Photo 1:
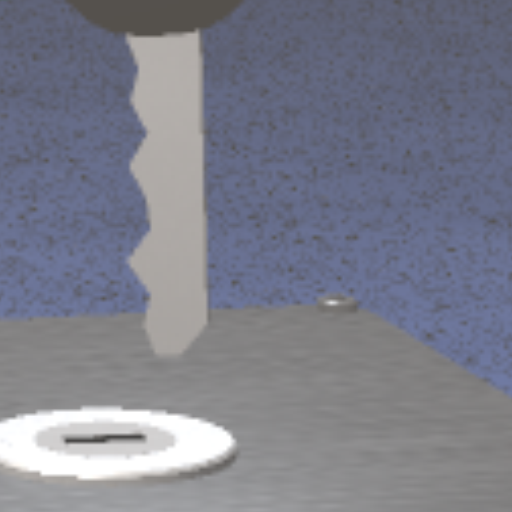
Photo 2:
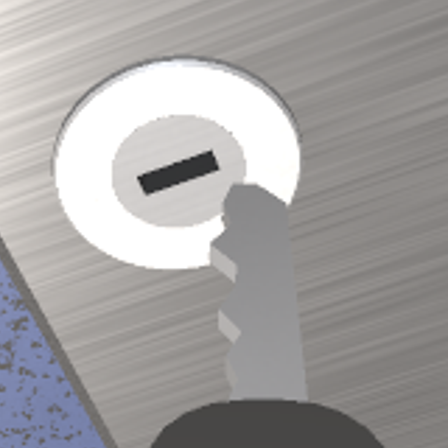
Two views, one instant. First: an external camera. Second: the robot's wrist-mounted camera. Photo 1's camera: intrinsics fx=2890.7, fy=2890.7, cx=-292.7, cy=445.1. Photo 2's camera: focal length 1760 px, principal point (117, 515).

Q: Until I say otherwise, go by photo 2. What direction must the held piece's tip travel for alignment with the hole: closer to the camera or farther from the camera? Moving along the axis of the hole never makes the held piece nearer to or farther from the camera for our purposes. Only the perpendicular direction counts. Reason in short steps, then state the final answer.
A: Photo 2: leading end at (243, 192), hole at (178, 172)
Photo 1: leading end at (169, 353), hole at (104, 439)
Let g be the gap along the axis, d the offset away from photo 2's camera, and s the offset to the right in photo 2
s ≈ 6.0 mm
In photo 2 it looks 2.5 mm out along the axis: 0.58 g + 0.81 d - 0.02 s = 2.5
In photo 1 it looks 8.2 mm out along the axis: 0.97 g - 0.25 d = 8.2
Solving: g = 7.8 mm, d = -2.4 mm
Final answer: Farther
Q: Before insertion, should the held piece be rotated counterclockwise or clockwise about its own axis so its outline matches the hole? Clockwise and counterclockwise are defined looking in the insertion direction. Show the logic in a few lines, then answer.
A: Across its leading end, its midline runs from (232, 192) to (255, 192)
Matched to the hole, that would run from (232, 196) to (255, 188)
So it's rolled about 21° clockwise
Final answer: Counterclockwise
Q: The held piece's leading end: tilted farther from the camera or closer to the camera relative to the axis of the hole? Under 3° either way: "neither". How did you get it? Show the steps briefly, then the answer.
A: Leading end at (243, 192)
30 mm back along its center line: (261, 412)
If it were straight, that would be at (277, 409)
The difference has a component of 0.4 px farther from the camera
At about 8.84 px/mm, that's 0.4 / 8.84 = 0.0 mm
Its tail end leans asin(0.0 / 30) = 0° that way
Final answer: neither
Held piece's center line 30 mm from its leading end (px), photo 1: (160, 35)
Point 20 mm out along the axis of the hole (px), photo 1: (106, 230)
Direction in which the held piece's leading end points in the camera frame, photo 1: [0.07, 0.97, 0.25]
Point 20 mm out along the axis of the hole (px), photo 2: (192, 302)
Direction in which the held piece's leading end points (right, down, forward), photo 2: [0.00, -0.73, 0.69]
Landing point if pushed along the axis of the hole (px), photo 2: (236, 144)
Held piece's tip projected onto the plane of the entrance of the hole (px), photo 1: (168, 433)
